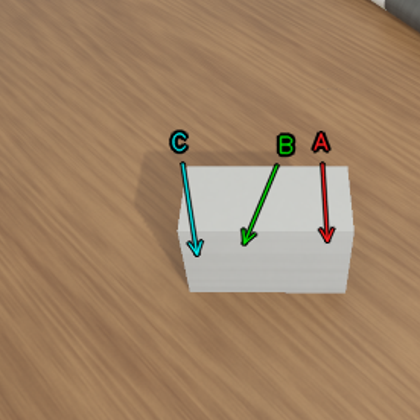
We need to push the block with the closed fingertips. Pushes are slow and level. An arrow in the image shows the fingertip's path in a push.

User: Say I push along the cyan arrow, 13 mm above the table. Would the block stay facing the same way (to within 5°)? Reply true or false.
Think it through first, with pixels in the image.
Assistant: The push goes from (182, 163) to (197, 254).
In the image, it goes mostly down.
The center of mass is at (267, 230). Projected to the push's height, it's at (267, 236).
The push's line passes left of the center of mass.
Pushing down, left of the center of mass, turns it counterclockwise.
Answer: false
